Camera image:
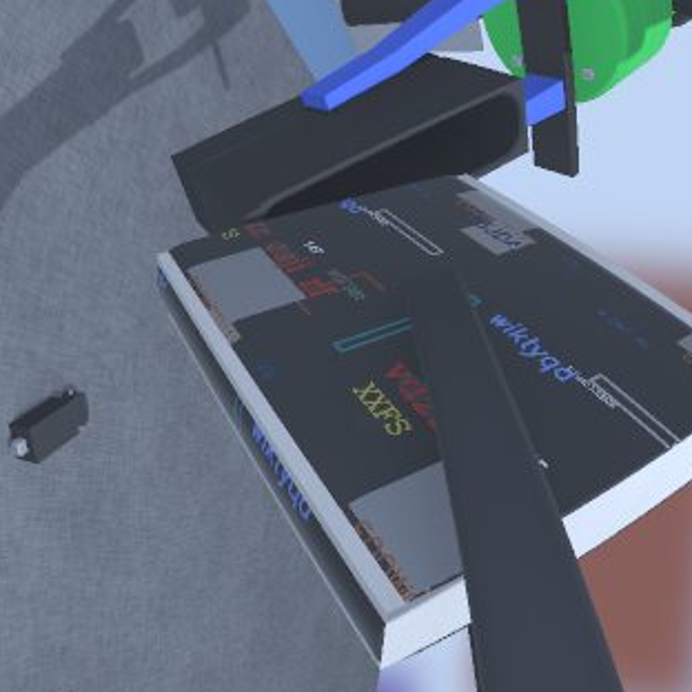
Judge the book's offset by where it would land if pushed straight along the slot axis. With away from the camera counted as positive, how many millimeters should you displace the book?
14.4 mm

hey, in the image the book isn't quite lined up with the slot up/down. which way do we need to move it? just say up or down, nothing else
up

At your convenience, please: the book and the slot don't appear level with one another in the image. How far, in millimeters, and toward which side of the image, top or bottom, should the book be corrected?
Toward the top, 22.5 mm

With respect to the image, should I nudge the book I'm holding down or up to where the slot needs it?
up

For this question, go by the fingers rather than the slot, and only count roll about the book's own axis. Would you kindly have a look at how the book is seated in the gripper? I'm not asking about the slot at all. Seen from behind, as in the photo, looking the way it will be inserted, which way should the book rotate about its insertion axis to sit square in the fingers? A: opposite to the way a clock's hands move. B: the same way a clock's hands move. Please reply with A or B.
A

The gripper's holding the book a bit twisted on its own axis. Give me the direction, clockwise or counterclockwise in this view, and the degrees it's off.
Clockwise, 12°

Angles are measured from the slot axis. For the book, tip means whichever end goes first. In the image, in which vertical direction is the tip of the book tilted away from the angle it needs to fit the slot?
Up

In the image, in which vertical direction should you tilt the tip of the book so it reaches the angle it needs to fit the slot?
Down

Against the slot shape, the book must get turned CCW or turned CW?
CCW
